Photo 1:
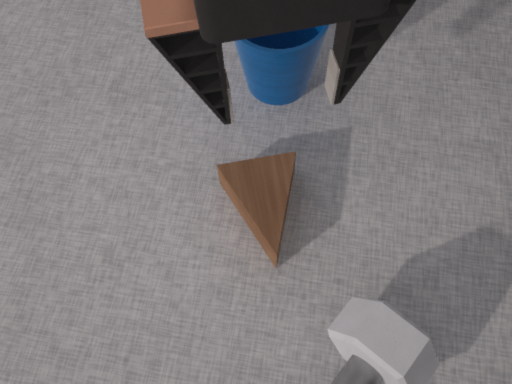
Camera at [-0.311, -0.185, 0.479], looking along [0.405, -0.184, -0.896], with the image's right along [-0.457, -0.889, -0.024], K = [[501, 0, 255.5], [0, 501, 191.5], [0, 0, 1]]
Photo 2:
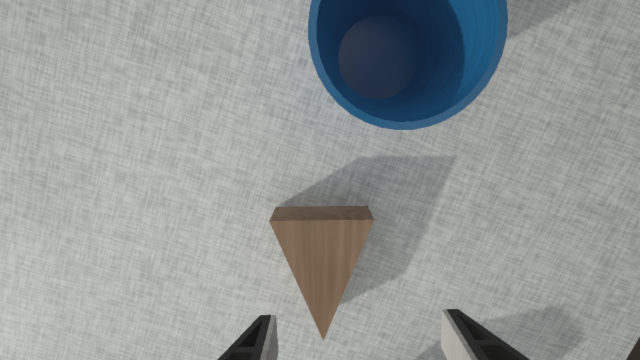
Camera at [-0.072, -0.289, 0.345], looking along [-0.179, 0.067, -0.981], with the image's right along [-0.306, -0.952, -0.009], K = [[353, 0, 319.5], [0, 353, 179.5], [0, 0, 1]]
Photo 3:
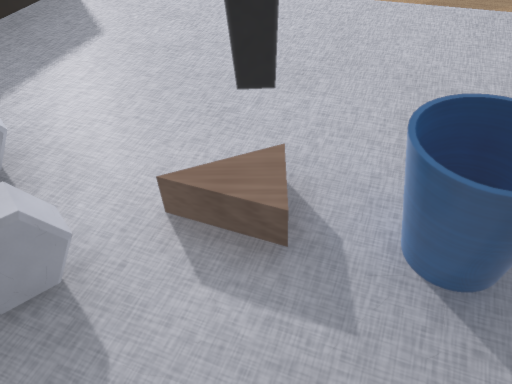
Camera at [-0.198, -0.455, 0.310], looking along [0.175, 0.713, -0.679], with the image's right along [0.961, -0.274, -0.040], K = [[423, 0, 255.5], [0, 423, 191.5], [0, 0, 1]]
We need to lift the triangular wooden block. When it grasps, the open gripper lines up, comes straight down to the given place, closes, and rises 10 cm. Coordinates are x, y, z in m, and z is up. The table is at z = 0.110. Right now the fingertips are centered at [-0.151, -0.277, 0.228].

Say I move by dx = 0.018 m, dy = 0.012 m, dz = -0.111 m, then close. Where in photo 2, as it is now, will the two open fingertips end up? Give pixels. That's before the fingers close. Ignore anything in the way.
[272, 212] and [361, 209]

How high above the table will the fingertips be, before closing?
0.007 m

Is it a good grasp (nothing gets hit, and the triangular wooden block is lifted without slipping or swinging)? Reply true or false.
false
